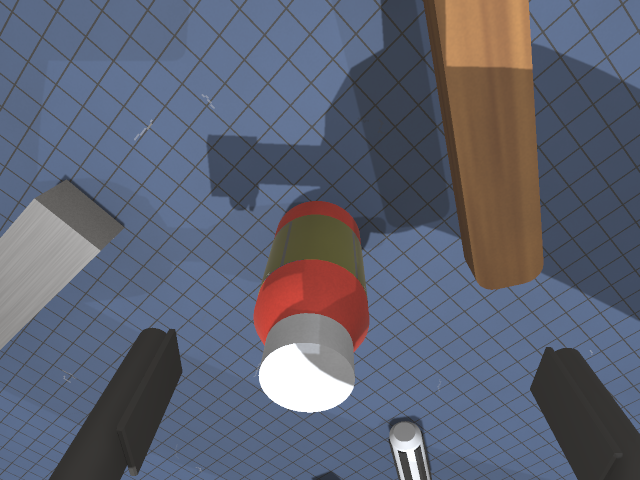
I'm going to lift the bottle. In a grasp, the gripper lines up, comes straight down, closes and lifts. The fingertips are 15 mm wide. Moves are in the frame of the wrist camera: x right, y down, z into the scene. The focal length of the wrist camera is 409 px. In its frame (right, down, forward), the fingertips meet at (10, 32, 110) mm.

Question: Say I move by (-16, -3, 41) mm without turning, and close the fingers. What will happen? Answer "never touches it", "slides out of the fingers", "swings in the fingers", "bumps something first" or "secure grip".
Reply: secure grip

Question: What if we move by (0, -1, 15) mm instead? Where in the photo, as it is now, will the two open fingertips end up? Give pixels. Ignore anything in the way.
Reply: (196, 333) and (511, 348)
